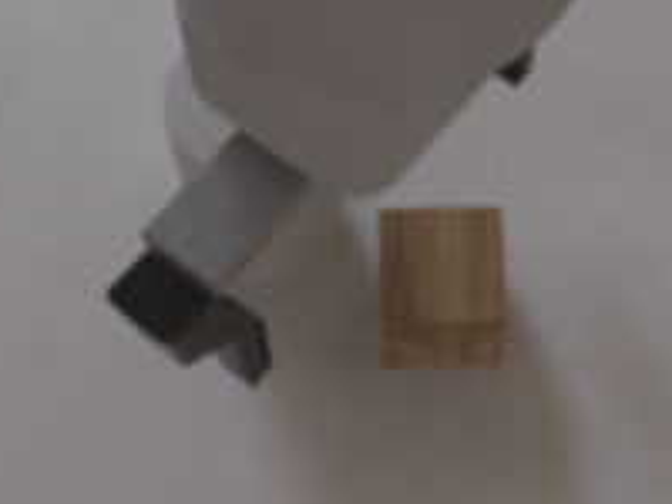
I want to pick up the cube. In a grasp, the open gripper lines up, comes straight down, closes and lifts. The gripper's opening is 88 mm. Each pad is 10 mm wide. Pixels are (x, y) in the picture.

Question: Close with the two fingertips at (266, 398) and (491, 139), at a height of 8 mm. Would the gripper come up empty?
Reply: Yes.
